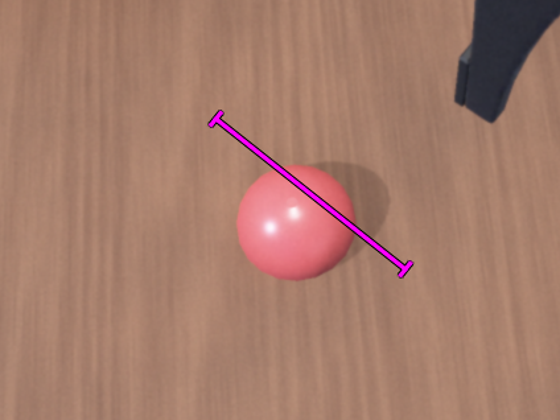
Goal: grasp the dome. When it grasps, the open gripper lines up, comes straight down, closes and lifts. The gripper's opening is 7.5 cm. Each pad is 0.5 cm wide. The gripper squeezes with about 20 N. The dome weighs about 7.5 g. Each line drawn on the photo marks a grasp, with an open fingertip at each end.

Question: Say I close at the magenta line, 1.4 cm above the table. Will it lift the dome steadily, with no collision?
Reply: No.
